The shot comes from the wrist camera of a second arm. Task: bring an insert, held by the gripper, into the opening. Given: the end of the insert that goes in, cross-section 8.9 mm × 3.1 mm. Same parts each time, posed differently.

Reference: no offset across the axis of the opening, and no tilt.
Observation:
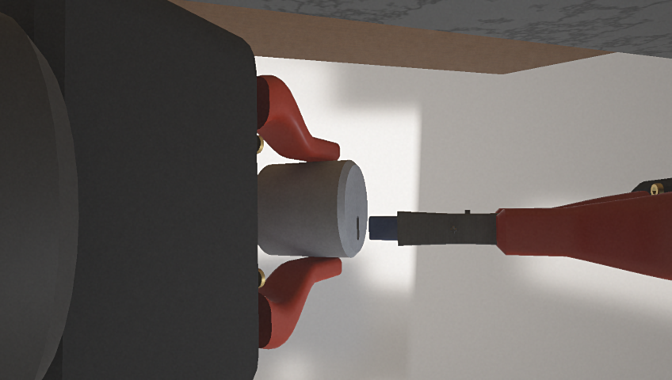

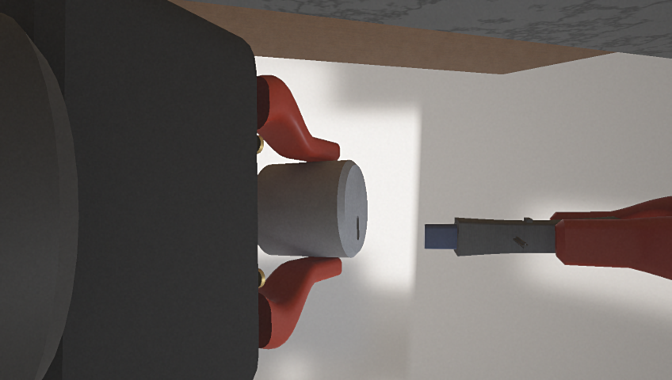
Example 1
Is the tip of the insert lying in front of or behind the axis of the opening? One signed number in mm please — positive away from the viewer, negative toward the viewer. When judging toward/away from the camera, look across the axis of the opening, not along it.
-0.7
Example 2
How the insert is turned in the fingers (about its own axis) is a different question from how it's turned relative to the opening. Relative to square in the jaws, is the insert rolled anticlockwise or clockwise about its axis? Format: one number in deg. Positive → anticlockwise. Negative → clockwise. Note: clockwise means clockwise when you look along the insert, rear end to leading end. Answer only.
5
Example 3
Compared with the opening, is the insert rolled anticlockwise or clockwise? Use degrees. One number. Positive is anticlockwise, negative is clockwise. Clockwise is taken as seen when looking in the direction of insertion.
12
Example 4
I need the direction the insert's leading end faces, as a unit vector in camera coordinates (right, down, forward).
[-0.99, 0.01, 0.11]
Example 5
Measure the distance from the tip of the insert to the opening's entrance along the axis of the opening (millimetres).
24.0

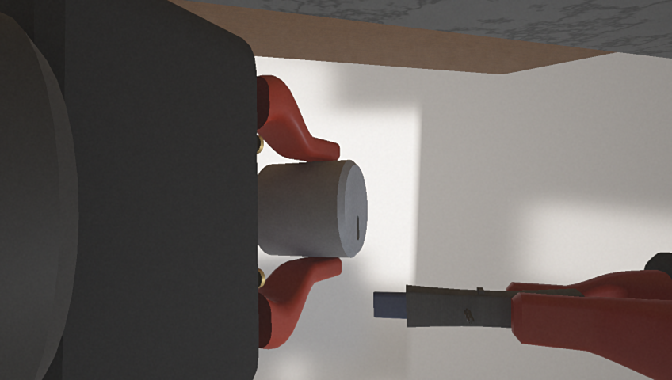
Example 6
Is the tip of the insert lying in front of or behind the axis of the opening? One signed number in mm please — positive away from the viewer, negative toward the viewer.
-5.6
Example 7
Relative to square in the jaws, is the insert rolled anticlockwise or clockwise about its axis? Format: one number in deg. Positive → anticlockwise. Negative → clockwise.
7
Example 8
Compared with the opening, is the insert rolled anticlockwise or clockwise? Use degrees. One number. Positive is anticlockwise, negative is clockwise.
7
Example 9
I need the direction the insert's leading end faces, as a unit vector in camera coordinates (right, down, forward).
[-0.98, 0.03, 0.20]
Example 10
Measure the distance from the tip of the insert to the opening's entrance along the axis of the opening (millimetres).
7.8

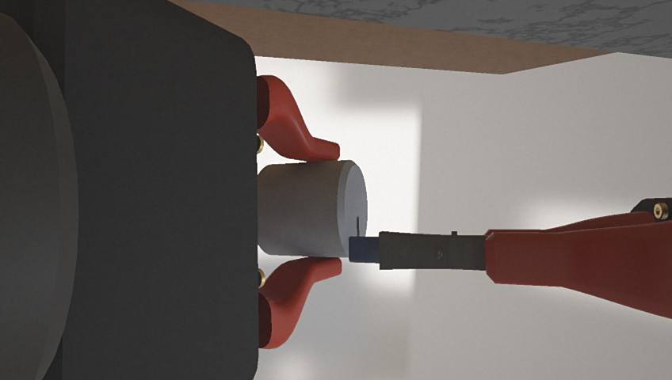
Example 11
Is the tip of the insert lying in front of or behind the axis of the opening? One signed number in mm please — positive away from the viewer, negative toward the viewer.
-10.9
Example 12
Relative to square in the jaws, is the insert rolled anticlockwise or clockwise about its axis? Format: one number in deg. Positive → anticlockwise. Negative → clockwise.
0
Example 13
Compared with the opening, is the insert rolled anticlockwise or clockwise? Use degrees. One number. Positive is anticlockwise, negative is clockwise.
0
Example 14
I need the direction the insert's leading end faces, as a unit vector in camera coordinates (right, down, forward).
[-0.95, 0.02, 0.32]
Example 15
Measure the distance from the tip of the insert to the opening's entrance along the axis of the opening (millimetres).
0.2
